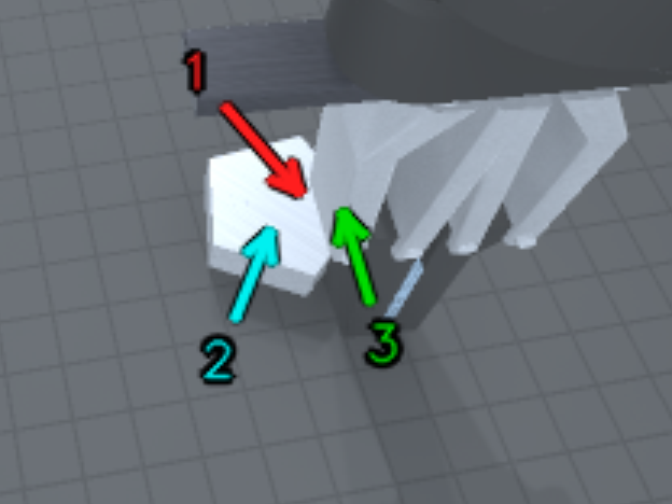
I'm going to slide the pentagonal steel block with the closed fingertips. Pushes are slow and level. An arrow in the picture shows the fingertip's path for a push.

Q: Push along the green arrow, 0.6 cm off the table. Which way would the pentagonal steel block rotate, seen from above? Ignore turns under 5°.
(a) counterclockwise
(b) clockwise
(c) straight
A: a
